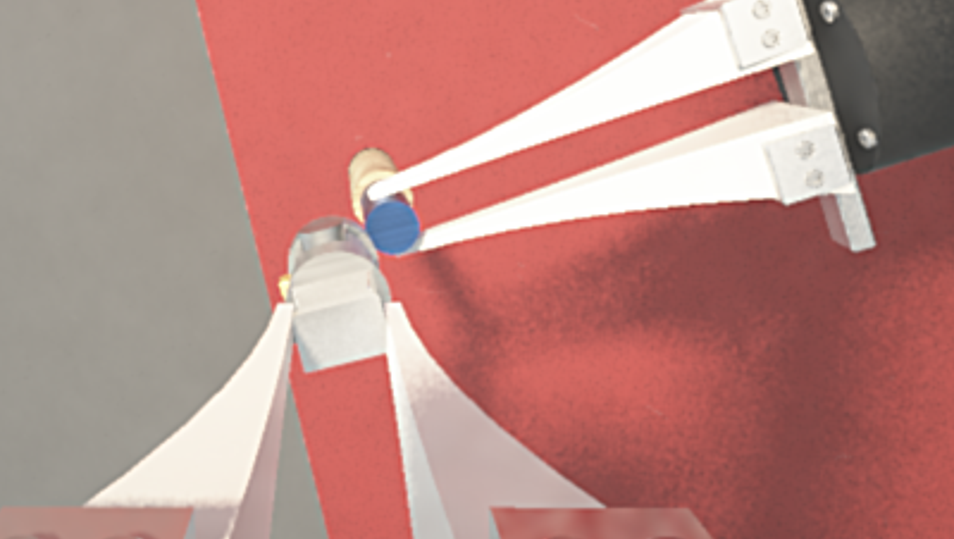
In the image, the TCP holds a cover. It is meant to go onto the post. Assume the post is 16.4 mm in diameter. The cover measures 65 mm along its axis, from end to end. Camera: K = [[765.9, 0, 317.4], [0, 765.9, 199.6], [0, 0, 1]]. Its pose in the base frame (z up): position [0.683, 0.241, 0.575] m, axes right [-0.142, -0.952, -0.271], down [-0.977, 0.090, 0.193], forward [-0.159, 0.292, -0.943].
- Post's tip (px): [392, 228]
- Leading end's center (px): [332, 258]
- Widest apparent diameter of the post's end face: 55 px
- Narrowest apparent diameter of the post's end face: 53 px
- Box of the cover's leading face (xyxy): [289, 215, 375, 299]
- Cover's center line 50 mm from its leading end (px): [338, 311]
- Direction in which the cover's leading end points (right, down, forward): [-0.01, -0.17, 0.98]
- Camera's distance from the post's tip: 23.0 cm
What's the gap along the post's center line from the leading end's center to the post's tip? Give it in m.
Can't tell exactly when looking along the axis: about 0.0000 to 0.0240 m. A look from the side would help.
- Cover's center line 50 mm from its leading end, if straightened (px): [331, 309]
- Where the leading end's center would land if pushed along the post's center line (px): [332, 255]
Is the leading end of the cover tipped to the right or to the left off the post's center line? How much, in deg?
Left, 2.0 deg
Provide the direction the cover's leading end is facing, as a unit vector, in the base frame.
[0.01, 0.28, -0.96]
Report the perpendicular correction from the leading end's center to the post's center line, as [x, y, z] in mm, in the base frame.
[5.8, -18.3, -4.7]
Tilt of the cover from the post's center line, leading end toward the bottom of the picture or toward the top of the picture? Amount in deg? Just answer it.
Up, 0.6 deg
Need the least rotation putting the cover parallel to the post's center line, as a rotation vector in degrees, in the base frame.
[-2, 1, 0]
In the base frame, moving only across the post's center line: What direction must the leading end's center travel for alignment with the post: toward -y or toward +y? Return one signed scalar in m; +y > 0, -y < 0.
-0.0183
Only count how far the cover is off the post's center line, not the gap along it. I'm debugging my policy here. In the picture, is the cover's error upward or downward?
Downward
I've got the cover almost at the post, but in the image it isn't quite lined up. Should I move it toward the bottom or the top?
top
